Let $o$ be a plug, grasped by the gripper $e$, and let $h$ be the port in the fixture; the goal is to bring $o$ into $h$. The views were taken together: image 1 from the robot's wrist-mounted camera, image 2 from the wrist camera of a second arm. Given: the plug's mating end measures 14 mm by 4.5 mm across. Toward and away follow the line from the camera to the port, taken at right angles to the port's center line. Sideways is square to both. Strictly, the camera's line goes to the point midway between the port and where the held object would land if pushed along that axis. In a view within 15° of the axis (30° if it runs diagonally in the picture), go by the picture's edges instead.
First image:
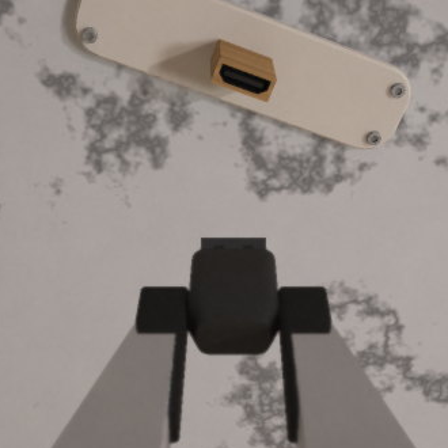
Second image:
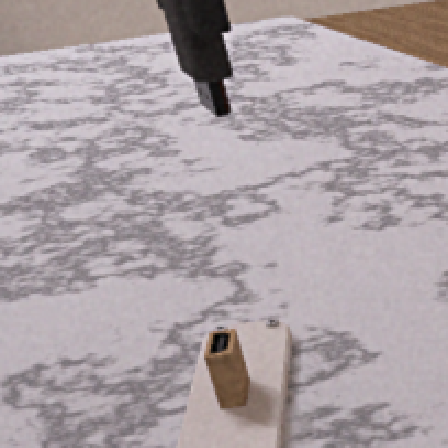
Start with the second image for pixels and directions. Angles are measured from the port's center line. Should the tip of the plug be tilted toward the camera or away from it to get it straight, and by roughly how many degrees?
Toward the camera, 2°
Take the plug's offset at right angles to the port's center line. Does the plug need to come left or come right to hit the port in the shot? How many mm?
Left, 15.4 mm
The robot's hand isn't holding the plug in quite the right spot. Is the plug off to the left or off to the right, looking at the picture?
It's off to the right.
